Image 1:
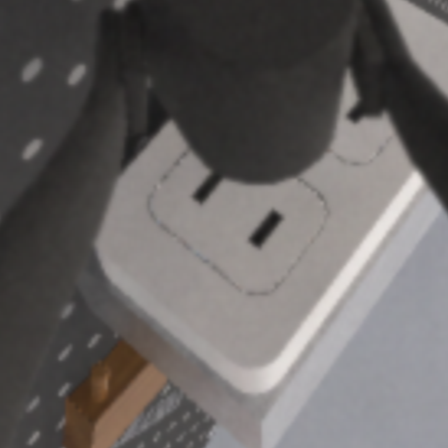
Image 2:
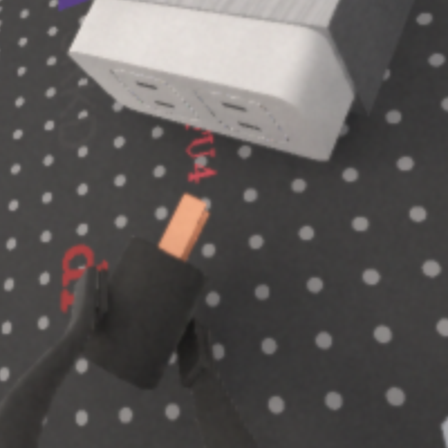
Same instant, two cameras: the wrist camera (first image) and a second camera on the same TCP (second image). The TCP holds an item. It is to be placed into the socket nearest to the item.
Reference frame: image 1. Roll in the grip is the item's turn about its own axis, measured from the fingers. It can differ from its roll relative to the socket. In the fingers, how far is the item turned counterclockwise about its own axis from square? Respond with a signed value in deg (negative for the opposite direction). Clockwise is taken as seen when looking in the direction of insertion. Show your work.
Across its tip, its midline runs from [222, 148] to [256, 129]
Square in the fingers, that would run from [219, 140] to [259, 137]
So it's rolled about 26° counterclockwise
Answer: 26

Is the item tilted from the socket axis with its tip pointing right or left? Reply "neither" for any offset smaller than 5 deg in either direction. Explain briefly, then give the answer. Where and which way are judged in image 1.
Tip at [239, 138]
30 mm back along its center line: [241, 39]
If it were straight, that would be at [233, 47]
The difference has a component of 7.9 px right
At about 7.52 px/mm, that's 7.9 / 7.52 = 1.1 mm
Its back end leans asin(1.1 / 30) = 2° that way, so its tip points left
Answer: neither

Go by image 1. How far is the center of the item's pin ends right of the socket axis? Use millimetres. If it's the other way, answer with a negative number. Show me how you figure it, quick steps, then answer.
Tip at [239, 138], socket at [236, 206]
Gap along the axis ≈ 27.2 mm
Pushed straight in, it lands at [243, 200]
Its miss has a component of 6.8 px right
Scale that way ≈ 5.63 px/mm
Offset = 6.8 / 5.63 = 1.2 mm
Answer: 1.2

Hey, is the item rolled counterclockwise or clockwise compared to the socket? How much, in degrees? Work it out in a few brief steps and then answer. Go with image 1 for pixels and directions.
Across its tip, its midline runs from [222, 148] to [256, 129]
Matched to the socket, that would run from [227, 153] to [251, 124]
So it's rolled about 21° clockwise
Answer: Clockwise, 21 deg

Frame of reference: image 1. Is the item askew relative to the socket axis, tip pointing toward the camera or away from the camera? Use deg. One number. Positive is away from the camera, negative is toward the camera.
-2

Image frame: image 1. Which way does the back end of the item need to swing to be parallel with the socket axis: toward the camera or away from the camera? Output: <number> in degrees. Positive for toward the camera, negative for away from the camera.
2

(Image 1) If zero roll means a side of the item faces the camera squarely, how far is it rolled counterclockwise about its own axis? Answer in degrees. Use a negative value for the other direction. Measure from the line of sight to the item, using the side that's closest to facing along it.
33

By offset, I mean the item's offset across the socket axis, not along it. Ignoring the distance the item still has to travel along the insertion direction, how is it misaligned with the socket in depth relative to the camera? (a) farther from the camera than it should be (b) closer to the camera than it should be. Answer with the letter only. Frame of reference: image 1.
a
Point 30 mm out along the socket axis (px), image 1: [231, 138]
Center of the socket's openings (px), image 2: [242, 116]
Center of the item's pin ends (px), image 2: [197, 203]
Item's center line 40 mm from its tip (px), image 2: [129, 339]
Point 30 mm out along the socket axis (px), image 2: [199, 214]
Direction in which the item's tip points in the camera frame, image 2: [0.47, -0.86, 0.18]
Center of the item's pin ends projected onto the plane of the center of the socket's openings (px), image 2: [236, 115]
